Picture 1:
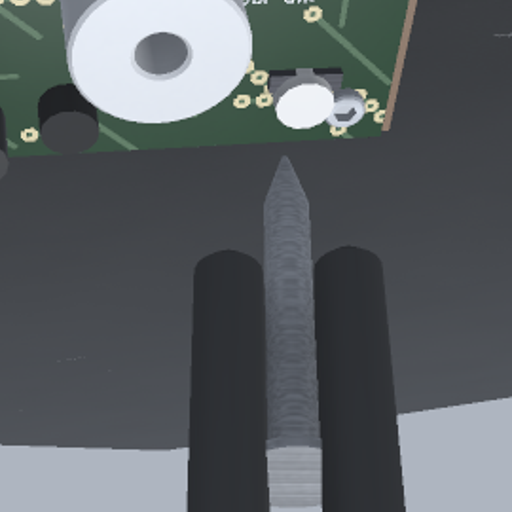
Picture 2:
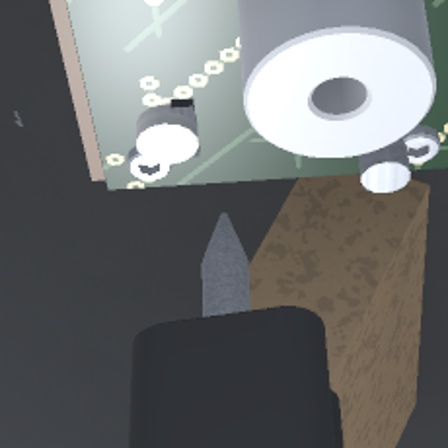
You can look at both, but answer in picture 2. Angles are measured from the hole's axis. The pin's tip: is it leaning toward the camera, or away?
away

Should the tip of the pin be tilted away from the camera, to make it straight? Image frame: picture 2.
No

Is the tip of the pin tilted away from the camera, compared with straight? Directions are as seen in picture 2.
Yes

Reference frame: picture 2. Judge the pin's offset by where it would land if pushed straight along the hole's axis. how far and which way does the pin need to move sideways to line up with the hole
12 mm right

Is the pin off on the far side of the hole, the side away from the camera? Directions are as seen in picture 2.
Yes

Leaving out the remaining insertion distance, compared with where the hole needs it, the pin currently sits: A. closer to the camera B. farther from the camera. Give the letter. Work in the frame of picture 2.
B

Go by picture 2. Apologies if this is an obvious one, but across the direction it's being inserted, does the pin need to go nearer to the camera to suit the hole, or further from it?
nearer
